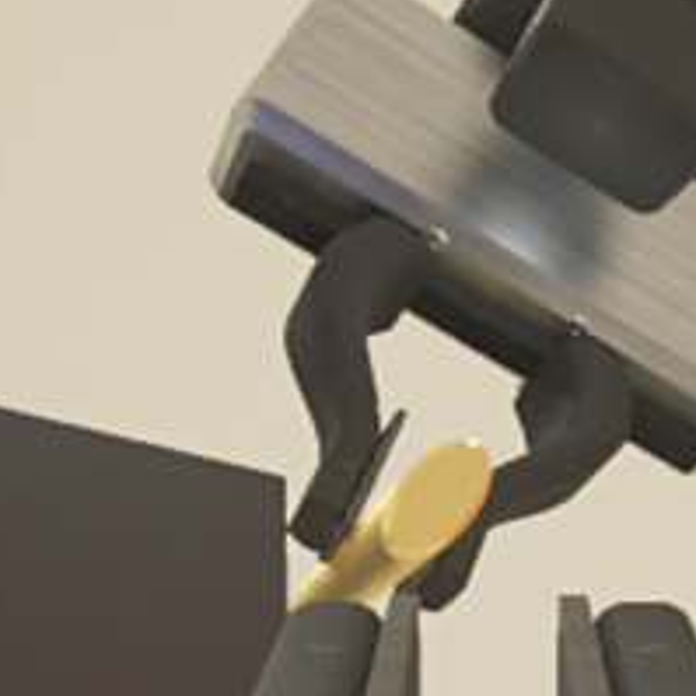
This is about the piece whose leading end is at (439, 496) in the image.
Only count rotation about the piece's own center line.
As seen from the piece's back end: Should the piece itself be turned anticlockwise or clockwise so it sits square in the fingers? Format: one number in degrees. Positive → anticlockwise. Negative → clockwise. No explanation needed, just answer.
-14

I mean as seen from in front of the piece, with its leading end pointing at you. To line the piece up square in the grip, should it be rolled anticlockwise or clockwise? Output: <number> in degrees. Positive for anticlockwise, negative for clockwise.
+14
